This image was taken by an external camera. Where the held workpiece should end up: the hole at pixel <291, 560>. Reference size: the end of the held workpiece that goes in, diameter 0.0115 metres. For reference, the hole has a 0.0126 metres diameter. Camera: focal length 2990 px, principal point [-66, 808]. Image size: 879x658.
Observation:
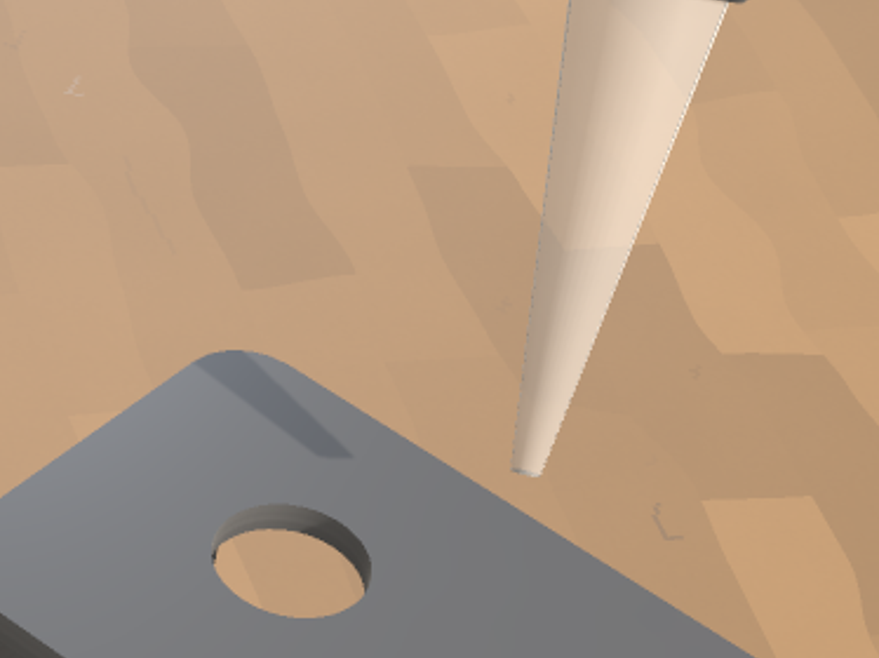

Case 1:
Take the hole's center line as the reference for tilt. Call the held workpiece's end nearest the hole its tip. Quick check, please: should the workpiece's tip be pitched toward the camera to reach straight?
No
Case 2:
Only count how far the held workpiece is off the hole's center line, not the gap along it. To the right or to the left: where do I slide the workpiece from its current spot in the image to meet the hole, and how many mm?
To the left, 15.2 mm
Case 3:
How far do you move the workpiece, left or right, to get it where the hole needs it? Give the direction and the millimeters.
15.2 mm left
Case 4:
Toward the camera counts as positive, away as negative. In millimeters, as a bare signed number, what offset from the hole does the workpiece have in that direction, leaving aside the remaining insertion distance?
-7.7
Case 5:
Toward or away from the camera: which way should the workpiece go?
Toward the camera
